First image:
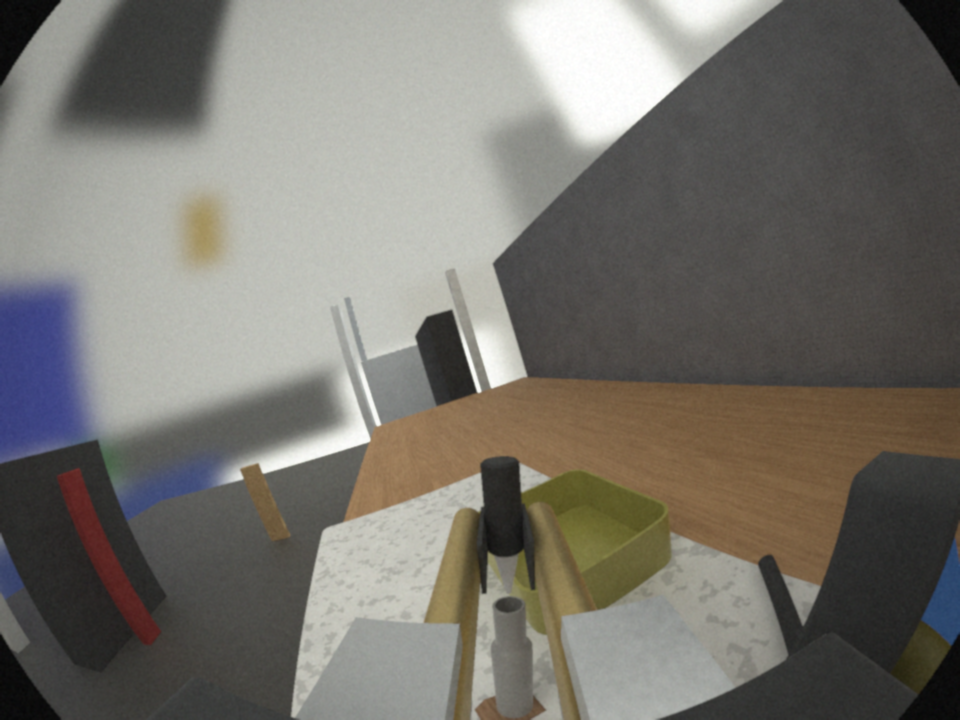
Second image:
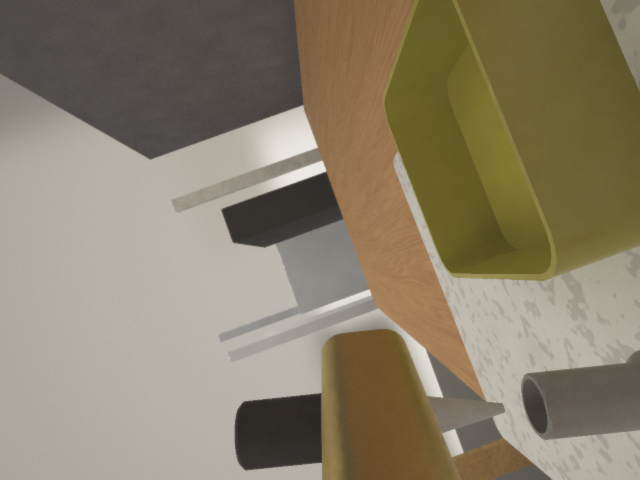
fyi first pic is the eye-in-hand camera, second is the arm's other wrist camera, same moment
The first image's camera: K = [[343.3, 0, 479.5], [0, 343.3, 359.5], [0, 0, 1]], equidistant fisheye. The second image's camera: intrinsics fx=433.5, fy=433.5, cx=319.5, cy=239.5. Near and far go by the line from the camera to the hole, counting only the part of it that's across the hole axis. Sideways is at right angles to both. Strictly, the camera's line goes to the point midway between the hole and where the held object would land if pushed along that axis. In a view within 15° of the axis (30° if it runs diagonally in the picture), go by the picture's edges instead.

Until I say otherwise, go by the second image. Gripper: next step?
It's lined up and straight, so slide it straight in.
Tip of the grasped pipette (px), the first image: (508, 592)
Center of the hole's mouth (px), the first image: (508, 604)
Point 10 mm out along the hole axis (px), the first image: (507, 586)
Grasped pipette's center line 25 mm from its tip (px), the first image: (505, 542)
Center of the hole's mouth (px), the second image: (534, 405)
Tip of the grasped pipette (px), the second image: (503, 408)
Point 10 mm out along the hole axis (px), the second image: (489, 410)
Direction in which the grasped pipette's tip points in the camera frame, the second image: [0.99, -0.12, -0.03]
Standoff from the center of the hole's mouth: 7 mm
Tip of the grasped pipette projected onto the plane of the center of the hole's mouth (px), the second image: (534, 404)
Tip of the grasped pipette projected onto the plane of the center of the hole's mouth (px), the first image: (509, 604)
